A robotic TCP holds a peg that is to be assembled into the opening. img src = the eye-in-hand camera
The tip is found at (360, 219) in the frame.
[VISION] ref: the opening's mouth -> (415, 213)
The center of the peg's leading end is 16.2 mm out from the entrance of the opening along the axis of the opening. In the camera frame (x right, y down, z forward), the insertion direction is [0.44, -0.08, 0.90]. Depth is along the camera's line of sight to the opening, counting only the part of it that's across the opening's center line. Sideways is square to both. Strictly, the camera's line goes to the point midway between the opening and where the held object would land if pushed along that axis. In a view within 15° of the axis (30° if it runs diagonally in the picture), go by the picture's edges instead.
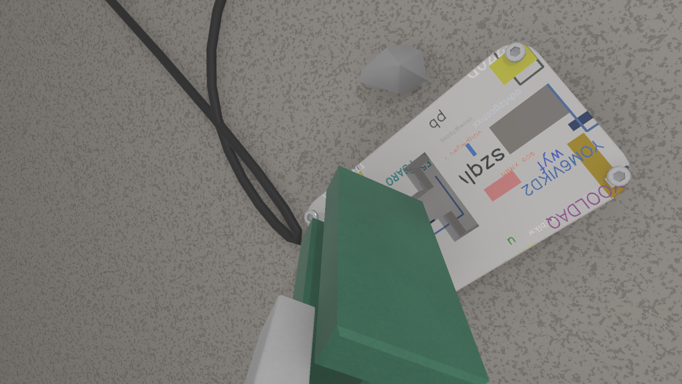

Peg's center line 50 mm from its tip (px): (367, 303)
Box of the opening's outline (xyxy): [364, 153, 473, 271]
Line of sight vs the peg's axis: 29°
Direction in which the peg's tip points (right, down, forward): [0.00, -0.43, 0.90]
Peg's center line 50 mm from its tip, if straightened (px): (292, 243)
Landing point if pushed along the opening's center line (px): (375, 214)
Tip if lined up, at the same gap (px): (403, 219)
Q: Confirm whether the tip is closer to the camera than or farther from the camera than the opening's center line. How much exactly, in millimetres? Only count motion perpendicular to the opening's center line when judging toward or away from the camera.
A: Farther, 17 mm
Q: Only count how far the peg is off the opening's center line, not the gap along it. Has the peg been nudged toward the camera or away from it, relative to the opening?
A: Away from it
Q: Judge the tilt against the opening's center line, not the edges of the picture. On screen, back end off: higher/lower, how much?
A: Lower, 29°
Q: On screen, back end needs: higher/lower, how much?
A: Higher, 29°
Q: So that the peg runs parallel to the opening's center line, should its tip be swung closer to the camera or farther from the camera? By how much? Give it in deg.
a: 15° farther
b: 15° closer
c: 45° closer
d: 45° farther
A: b
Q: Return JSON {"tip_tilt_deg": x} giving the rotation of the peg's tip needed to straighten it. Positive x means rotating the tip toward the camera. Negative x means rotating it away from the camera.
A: {"tip_tilt_deg": 15}
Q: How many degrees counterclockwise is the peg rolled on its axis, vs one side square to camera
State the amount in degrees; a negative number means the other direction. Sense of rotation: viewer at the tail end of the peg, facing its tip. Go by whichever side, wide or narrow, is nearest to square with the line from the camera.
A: -30
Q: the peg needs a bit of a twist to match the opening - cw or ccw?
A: cw
